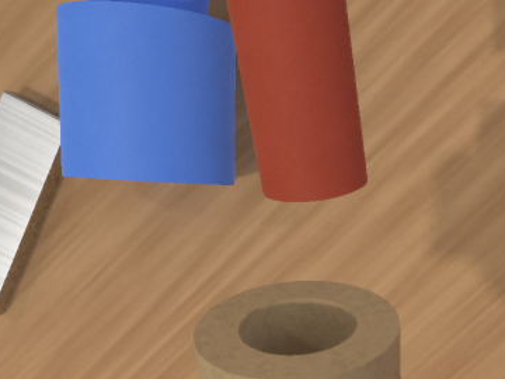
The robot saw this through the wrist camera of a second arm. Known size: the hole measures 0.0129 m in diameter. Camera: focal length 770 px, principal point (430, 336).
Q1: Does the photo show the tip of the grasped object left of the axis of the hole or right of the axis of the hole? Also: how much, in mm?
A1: right, 3.2 mm
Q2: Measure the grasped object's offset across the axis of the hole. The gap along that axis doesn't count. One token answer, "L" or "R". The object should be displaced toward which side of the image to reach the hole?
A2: L
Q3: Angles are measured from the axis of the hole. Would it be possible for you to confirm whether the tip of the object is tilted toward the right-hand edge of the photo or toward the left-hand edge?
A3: It is tilted toward the right-hand edge.
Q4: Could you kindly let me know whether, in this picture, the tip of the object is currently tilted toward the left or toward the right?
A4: The tip is tilted toward the right.
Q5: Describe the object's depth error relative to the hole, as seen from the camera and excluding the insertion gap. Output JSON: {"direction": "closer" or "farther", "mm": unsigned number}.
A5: {"direction": "farther", "mm": 14.0}
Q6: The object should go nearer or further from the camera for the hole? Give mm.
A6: Nearer, 14.0 mm.
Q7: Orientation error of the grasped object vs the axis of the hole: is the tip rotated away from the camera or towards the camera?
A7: towards
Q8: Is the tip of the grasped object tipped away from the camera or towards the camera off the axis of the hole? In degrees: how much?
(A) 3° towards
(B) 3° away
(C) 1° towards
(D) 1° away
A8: A
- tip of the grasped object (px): (315, 185)
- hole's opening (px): (298, 324)
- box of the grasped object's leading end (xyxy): [262, 169, 367, 202]
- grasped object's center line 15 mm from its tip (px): (294, 51)
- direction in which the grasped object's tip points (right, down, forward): [0.08, 0.88, 0.47]
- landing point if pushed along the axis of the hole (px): (321, 269)
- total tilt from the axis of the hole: 5°
